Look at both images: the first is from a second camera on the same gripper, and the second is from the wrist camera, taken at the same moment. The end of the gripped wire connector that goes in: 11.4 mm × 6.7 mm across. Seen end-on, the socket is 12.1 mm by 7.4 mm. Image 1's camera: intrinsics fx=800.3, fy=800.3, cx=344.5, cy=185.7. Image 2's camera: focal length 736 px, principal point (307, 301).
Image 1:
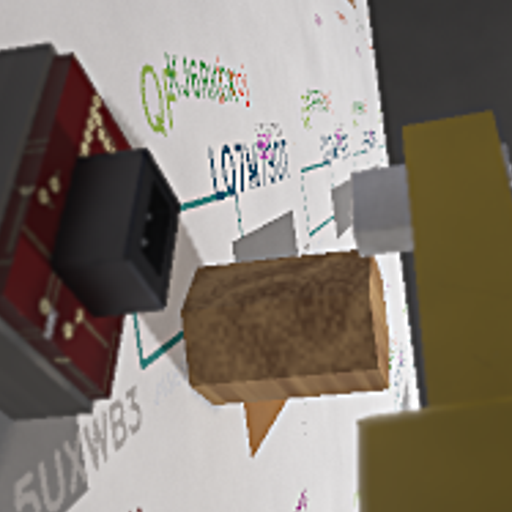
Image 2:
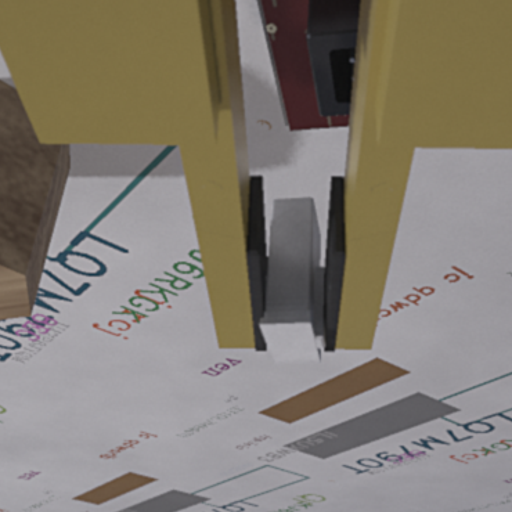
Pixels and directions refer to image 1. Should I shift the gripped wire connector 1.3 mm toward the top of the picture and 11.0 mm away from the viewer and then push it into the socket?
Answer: No. That move goes the wrong way. Move the gripped wire connector 1.3 mm toward the top of the picture and 11.0 mm toward the viewer. Then slide it straight in.

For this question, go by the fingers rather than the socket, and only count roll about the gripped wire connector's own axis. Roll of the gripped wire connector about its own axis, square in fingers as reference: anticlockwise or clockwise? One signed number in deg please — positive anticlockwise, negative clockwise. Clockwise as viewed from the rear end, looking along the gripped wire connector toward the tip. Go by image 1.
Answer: +8
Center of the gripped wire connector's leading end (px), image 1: (354, 214)
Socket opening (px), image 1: (157, 228)
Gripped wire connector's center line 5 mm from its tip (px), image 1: (388, 209)
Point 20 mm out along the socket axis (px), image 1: (298, 211)
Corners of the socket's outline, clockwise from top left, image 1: (153, 177), (172, 208), (161, 280), (140, 250)
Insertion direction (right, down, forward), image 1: [-0.98, 0.12, 0.14]
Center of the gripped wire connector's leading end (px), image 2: (297, 218)
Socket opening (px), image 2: (353, 76)
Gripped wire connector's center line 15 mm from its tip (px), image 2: (293, 297)
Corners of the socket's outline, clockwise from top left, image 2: (328, 49), (372, 45), (377, 100), (335, 103)
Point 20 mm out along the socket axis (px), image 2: (353, 163)
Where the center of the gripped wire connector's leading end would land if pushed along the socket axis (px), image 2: (303, 104)
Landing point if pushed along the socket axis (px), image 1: (185, 234)

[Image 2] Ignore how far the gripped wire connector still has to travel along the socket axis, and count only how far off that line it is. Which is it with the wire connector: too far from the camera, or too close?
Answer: Too far from the camera, 6.8 mm.

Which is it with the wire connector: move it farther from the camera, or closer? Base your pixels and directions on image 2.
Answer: Move it closer to the camera, 6.8 mm.
